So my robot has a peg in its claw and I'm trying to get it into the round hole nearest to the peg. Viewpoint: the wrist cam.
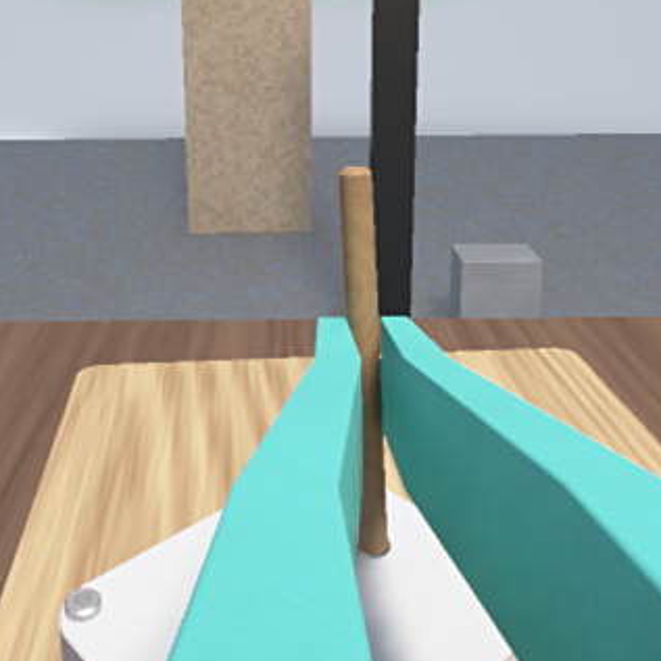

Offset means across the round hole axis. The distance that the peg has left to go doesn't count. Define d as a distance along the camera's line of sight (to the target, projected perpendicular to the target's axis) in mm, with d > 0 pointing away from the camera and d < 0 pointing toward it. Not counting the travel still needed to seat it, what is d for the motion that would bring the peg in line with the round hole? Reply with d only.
3.5

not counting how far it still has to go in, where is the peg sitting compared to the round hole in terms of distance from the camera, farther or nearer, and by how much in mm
nearer, 3.5 mm

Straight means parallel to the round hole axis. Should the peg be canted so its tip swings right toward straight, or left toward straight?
Left

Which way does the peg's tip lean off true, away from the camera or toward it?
Toward

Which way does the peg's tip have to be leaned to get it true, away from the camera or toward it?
Away

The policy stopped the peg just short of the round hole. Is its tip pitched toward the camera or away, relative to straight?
Its tip is pitched toward the camera.
